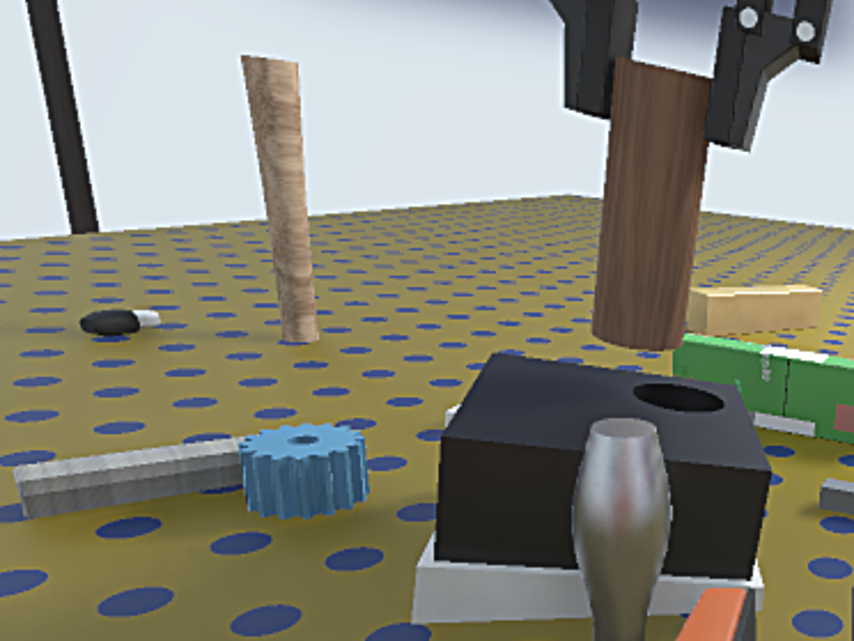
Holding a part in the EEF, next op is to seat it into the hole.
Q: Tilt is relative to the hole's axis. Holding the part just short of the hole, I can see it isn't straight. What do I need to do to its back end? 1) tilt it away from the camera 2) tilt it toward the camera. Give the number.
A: 1
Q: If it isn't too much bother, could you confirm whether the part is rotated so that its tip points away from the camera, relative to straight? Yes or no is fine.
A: Yes
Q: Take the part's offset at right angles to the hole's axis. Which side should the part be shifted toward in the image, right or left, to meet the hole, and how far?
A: Right, 14.9 mm
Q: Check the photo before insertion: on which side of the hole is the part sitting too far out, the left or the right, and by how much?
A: The left, 14.9 mm
